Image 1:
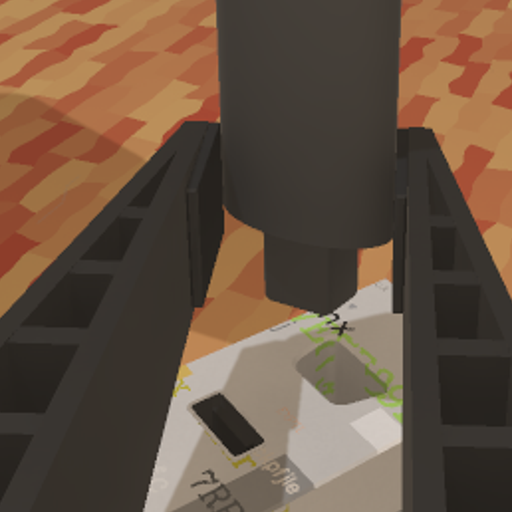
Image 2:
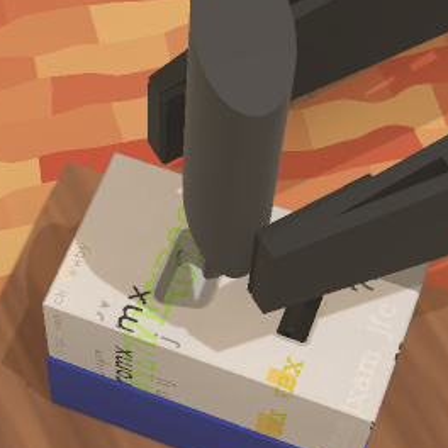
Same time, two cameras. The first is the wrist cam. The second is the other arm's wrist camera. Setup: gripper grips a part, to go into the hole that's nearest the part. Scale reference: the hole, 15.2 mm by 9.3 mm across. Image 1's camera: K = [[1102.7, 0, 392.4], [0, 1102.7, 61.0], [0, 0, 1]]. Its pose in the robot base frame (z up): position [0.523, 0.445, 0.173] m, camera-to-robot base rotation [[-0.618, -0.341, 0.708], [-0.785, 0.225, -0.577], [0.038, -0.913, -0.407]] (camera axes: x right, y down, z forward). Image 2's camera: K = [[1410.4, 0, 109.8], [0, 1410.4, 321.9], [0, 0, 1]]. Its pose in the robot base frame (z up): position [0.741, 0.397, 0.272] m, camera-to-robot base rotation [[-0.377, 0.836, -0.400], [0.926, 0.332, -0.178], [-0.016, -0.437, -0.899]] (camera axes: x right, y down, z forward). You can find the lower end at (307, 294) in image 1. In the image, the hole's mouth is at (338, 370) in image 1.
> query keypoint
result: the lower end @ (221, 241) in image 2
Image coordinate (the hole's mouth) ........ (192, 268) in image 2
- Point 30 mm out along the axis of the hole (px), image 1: (342, 203)
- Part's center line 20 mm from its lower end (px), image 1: (306, 175)
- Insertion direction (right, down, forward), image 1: [-0.04, 0.91, 0.41]
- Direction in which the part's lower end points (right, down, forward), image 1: [-0.03, 0.92, 0.39]
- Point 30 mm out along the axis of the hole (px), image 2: (199, 174)
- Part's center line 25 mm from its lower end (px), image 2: (229, 158)
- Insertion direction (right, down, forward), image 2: [0.02, 0.44, 0.90]
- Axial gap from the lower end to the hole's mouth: 0.0153 m
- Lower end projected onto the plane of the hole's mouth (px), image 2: (216, 285)
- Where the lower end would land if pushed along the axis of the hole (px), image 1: (306, 377)
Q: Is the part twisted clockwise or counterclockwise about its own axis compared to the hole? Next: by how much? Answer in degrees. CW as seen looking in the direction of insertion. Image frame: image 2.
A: 28 degrees counterclockwise
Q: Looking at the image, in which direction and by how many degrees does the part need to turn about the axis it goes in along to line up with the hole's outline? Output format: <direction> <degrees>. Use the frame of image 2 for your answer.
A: clockwise 28
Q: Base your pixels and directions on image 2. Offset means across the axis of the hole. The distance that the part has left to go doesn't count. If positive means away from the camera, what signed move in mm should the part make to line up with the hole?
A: +2.9 mm
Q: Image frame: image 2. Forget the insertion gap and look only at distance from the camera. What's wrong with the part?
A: Too close to the camera.
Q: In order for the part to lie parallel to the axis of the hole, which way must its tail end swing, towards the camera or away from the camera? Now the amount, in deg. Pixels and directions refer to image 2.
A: 1 degree away
